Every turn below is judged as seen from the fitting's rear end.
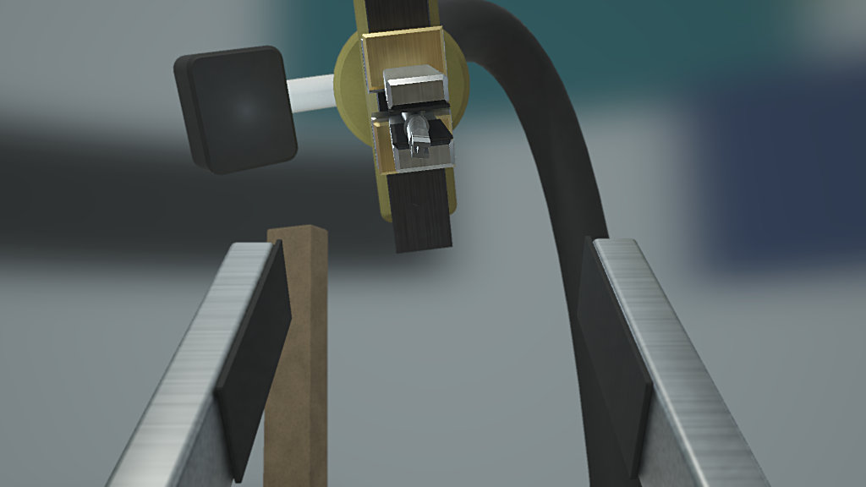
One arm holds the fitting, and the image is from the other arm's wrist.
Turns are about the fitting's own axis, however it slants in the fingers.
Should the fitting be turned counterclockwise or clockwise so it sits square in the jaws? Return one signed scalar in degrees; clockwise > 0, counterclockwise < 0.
11
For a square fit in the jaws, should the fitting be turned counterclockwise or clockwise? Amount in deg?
Clockwise, 11 degrees
